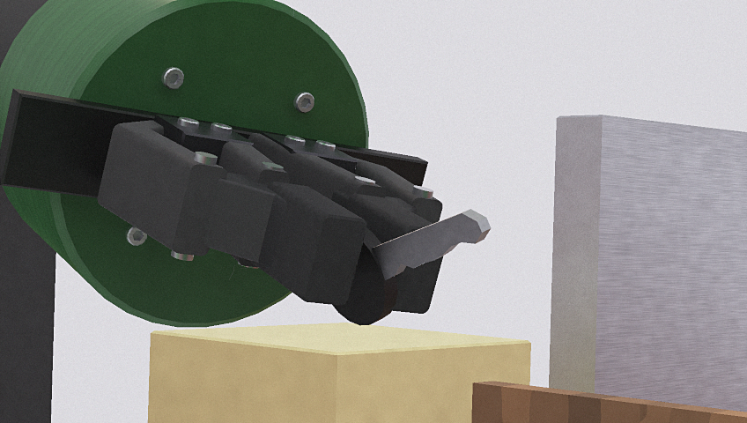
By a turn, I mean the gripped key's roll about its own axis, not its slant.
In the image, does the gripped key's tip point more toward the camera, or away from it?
Toward
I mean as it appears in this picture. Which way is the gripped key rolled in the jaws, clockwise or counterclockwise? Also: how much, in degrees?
Counterclockwise, 26 degrees
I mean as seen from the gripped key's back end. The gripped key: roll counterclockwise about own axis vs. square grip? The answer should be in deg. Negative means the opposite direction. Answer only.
-26
